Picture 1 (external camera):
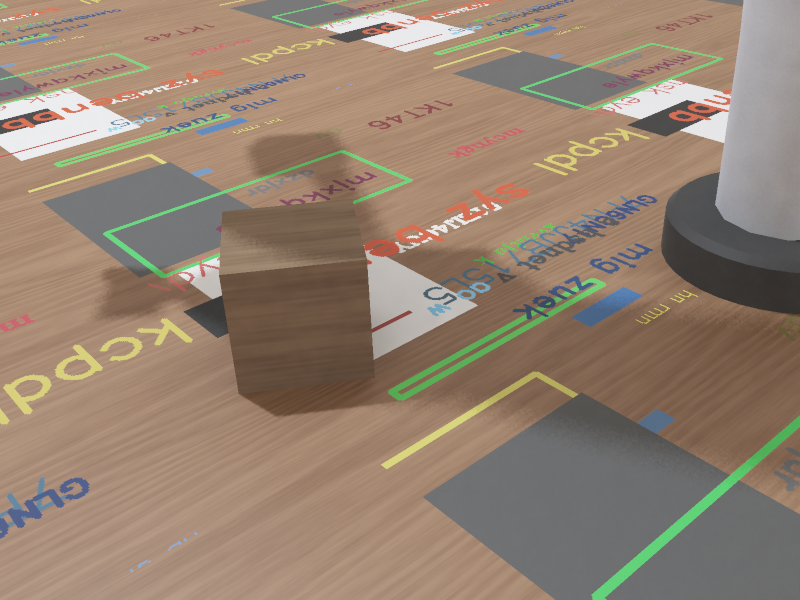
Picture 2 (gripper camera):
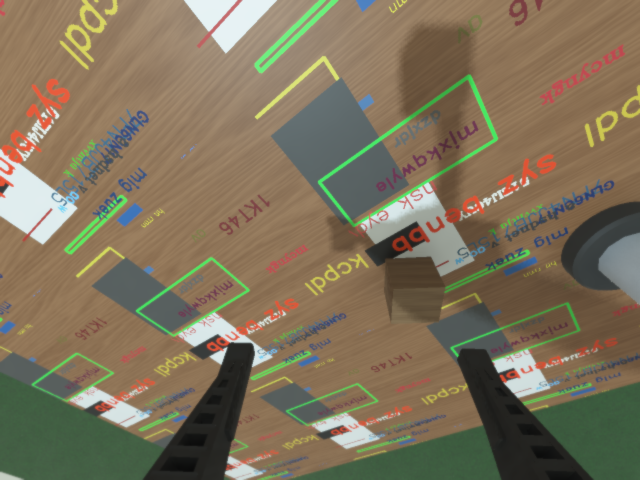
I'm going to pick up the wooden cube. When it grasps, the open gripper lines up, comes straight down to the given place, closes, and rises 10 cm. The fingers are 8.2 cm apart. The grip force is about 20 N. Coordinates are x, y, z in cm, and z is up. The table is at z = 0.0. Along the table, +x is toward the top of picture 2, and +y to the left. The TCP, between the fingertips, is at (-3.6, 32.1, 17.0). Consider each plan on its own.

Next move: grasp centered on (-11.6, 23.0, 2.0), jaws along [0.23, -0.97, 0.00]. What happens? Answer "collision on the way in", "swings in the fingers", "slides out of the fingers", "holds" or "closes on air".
collision on the way in

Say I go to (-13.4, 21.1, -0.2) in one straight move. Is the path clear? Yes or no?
No

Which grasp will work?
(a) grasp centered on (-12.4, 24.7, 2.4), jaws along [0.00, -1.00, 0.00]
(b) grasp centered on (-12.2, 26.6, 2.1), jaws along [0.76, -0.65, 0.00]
(a)

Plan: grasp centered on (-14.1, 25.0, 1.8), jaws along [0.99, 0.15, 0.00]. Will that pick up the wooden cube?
Yes.

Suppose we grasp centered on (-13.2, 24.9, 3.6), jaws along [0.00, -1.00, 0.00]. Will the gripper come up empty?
No

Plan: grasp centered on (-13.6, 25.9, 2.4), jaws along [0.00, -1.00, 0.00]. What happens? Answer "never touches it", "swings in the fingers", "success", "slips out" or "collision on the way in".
success

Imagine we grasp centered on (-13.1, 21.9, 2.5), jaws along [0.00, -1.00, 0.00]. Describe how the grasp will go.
A finger hits the wooden cube on the way in.

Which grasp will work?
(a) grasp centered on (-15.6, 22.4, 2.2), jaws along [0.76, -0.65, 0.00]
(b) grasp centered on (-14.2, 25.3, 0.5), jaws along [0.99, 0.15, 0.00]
(b)

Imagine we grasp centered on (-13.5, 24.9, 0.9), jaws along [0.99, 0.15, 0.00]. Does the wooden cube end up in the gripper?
Yes.
